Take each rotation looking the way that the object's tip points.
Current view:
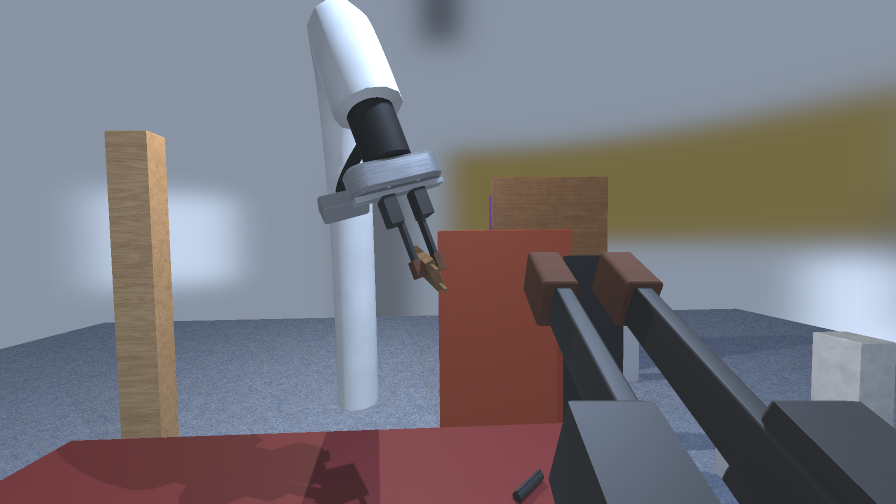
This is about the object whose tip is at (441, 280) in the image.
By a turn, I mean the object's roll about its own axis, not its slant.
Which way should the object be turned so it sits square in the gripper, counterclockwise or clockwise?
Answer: counterclockwise

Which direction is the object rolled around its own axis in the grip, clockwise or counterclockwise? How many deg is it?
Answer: 15 degrees clockwise
